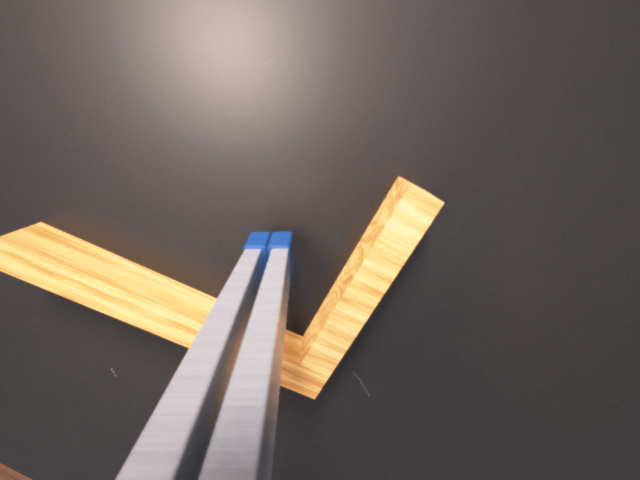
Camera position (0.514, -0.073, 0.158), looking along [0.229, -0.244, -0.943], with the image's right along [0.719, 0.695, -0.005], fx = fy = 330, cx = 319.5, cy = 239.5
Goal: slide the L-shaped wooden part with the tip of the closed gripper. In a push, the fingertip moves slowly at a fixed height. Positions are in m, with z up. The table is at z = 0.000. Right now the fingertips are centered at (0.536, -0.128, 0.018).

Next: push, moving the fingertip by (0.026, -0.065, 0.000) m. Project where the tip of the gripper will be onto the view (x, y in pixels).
(228, 366)

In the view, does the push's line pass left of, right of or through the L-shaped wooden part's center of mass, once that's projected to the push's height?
Through it

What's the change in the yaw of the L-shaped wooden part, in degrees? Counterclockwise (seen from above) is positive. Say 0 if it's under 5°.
0

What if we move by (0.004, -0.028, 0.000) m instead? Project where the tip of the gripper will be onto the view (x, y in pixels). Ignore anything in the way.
(240, 293)
